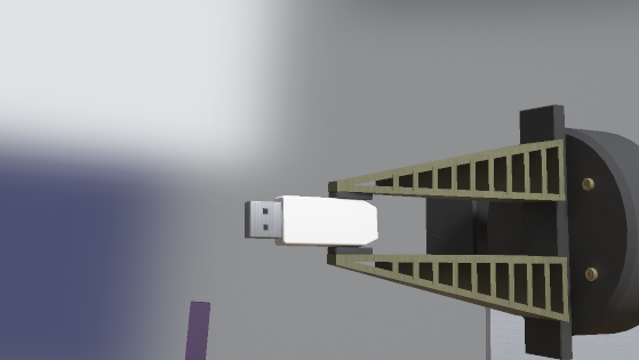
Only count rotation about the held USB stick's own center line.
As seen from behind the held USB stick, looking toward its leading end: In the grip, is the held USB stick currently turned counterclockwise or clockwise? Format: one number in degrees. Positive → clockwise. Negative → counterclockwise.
6

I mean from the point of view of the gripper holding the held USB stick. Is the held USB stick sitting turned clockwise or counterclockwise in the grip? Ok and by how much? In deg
6° clockwise
